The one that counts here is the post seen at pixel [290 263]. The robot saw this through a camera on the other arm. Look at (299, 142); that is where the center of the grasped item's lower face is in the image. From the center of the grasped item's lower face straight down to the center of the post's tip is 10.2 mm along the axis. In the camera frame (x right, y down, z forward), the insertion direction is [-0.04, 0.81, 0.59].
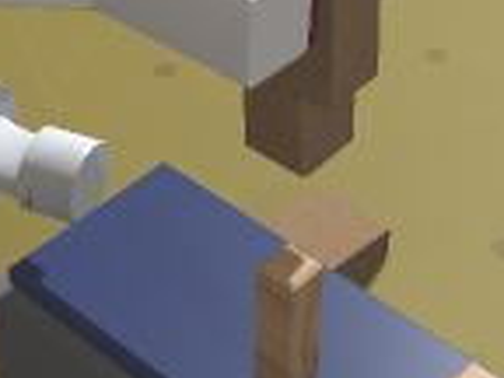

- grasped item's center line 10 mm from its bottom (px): (298, 78)
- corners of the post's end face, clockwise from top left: (263, 264), (288, 244), (317, 262), (292, 283)
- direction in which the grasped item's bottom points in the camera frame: [0.01, 0.79, 0.61]
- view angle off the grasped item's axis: 48.1°
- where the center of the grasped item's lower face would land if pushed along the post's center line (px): (296, 202)
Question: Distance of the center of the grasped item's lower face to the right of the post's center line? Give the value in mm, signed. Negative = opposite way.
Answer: 0.5
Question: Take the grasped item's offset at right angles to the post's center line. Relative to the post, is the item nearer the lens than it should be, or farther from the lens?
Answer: Farther
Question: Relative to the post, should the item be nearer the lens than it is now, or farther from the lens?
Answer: Nearer
